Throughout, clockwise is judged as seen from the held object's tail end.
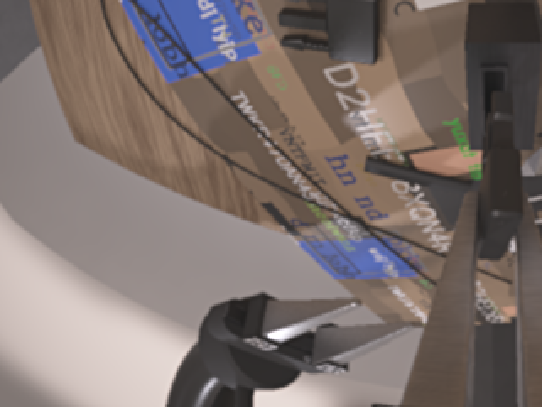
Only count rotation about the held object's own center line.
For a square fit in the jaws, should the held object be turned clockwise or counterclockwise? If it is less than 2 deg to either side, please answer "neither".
counterclockwise
